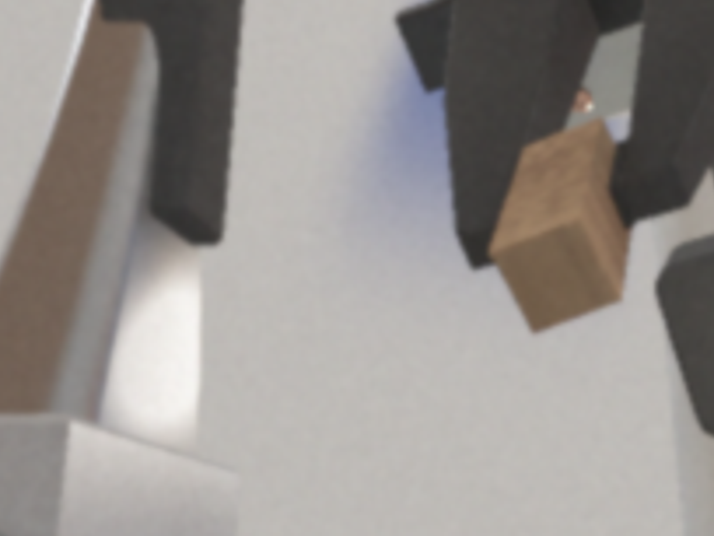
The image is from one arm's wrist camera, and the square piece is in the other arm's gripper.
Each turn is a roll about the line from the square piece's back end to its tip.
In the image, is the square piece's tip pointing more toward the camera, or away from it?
toward
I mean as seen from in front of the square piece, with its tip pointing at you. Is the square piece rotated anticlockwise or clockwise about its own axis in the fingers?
anticlockwise
